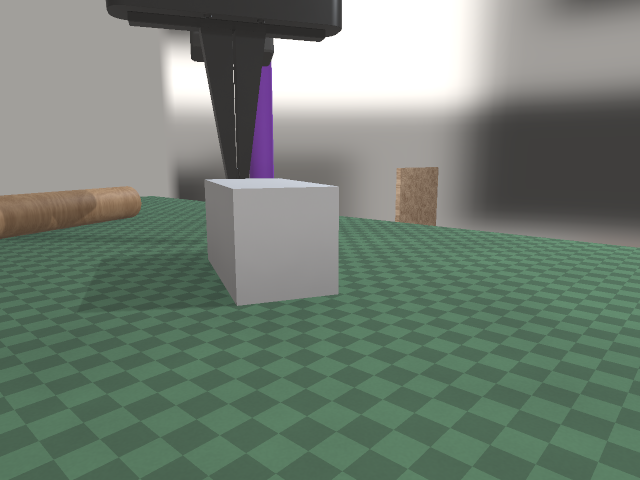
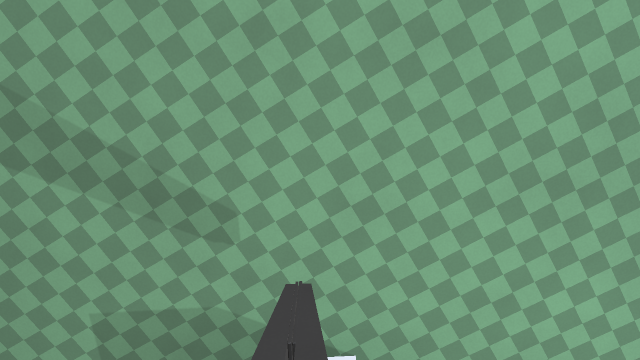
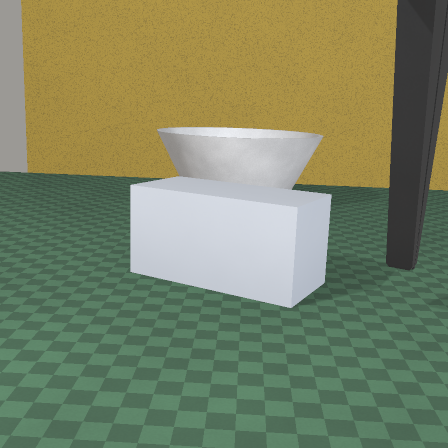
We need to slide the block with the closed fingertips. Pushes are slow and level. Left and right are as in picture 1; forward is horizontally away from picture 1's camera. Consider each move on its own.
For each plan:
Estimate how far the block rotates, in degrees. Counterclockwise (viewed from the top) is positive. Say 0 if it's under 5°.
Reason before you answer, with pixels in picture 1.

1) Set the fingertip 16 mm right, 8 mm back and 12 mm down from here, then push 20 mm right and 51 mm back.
Center of mass: [262, 228]
Path: [259, 229] to [281, 242]
Looking along the push, its line passes 17 mm left of the center of mass.
Pushing on the left turns it clockwise.
Answer: -8

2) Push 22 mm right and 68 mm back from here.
Center of mass: [262, 228]
Path: [238, 210] to [255, 224]
The line of the push goes through the center of mass.
That leaves almost no lever to turn it.
Answer: 0

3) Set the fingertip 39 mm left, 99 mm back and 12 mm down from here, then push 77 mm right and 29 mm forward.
Center of mass: [262, 228]
Path: [127, 256] to [284, 245]
Looking along the push, its line passes 14 mm left of the center of mass.
Pushing on the left turns it clockwise.
Answer: -41

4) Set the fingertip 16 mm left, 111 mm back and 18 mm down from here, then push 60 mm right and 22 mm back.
Center of mass: [262, 228]
Path: [165, 273] to [286, 286]
Looking along the push, its line passes 37 mm right of the center of mass.
Pushing on the right turns it counterclockwise.
Answer: 27

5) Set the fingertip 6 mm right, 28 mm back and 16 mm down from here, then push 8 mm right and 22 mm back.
Center of mass: [262, 228]
Path: [240, 239] to [247, 245]
The line of the push goes through the center of mass.
That leaves almost no lever to turn it.
Answer: 0

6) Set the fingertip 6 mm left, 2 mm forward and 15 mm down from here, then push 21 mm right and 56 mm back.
Center of mass: [262, 228]
Path: [231, 231] to [248, 245]
The line of the push goes through the center of mass.
That leaves almost no lever to turn it.
Answer: 0

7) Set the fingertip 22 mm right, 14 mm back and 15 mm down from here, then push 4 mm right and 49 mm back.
Center of mass: [262, 228]
Path: [266, 234] to [263, 248]
Looking along the push, its line passes 1 mm right of the center of mass.
That leaves almost no lever to turn it.
Answer: 0

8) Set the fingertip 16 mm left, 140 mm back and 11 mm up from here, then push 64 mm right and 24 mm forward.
Center of mass: [262, 228]
Path: [135, 222] to [294, 214]
Looking along the push, its line passes 32 mm right of the center of mass.
Pushing on the right turns it counterclockwise.
Answer: 32
